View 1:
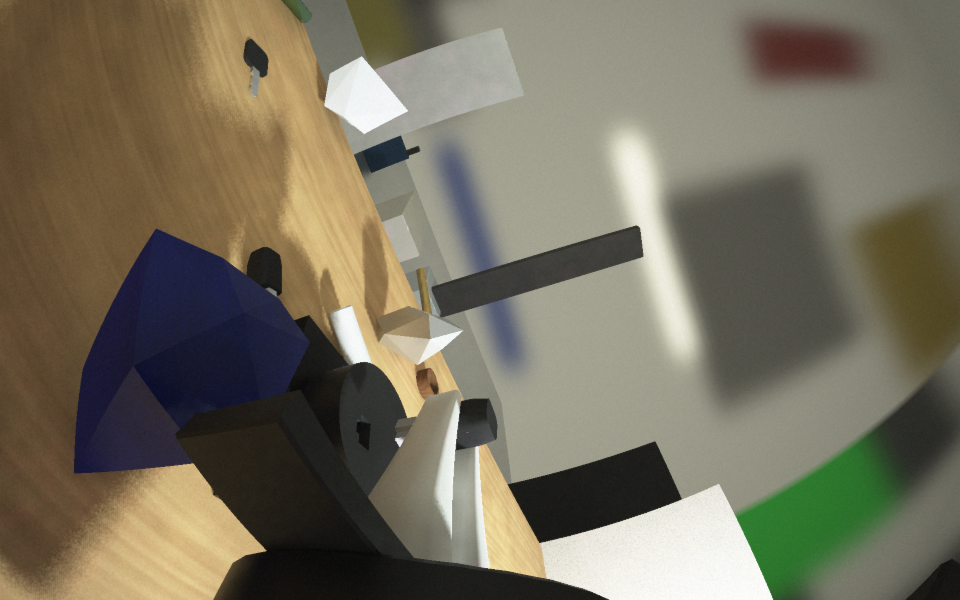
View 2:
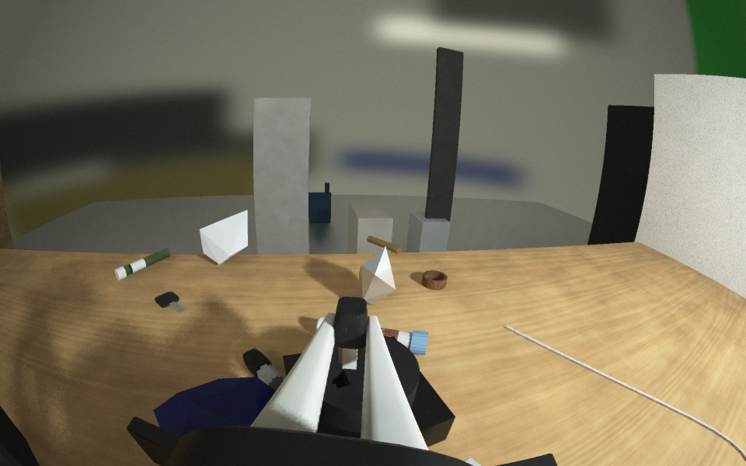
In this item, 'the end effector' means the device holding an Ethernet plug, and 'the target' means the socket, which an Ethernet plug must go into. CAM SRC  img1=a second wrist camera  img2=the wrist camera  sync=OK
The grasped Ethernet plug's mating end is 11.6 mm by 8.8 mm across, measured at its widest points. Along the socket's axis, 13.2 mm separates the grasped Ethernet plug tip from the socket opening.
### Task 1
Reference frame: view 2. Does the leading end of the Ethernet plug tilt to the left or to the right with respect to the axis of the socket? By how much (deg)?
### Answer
0°
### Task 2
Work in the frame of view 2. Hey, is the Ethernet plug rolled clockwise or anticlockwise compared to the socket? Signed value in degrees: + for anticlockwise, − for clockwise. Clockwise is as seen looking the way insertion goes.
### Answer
-23
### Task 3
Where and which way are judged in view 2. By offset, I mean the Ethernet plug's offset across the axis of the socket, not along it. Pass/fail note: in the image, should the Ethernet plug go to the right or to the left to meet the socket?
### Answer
To the left
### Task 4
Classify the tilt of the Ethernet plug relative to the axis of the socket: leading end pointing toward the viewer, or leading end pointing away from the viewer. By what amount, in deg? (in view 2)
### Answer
Away, 3°
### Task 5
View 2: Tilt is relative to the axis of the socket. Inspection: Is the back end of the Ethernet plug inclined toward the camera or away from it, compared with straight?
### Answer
The back end is inclined 3° toward the camera.
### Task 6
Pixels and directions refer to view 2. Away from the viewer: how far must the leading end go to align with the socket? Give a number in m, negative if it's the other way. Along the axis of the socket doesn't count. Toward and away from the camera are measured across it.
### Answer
-0.0002
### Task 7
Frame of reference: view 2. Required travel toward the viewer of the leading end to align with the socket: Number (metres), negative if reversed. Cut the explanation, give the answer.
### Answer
+0.0002
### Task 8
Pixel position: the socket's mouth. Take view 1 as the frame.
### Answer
[364, 432]
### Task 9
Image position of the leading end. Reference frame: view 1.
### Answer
[401, 435]
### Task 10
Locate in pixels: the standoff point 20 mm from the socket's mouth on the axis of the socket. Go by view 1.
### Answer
[413, 422]
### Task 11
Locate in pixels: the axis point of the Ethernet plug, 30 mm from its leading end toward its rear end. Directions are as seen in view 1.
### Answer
[480, 421]
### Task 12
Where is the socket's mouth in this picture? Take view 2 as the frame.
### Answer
[340, 378]
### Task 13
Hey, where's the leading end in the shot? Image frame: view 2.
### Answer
[350, 360]
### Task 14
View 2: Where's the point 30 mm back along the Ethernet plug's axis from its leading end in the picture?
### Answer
[351, 313]
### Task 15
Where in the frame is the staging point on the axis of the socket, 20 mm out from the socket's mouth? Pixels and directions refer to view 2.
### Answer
[340, 350]
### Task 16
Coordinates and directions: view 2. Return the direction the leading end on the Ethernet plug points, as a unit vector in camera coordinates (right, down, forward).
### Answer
[-0.06, 0.93, 0.37]
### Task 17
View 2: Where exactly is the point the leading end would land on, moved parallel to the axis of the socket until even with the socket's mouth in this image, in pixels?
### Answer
[349, 378]
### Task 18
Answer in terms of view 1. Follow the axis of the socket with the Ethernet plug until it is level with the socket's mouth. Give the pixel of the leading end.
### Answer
[370, 441]
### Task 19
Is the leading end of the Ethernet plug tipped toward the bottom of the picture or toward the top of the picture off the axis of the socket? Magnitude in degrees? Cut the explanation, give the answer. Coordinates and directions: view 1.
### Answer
Up, 2°
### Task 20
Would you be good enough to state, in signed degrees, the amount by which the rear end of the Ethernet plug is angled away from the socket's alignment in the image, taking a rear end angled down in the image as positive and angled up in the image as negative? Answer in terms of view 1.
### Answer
+2°
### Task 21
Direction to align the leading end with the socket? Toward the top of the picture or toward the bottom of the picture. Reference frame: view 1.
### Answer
Up
